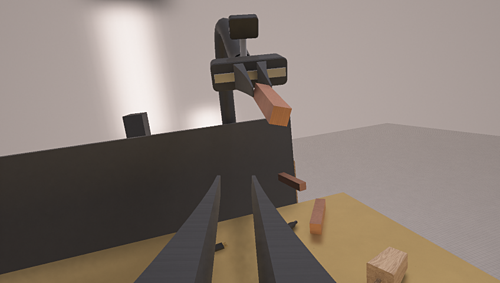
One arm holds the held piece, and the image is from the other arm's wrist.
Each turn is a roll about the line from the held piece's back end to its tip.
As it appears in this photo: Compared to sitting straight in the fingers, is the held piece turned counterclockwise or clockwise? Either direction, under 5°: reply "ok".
Clockwise
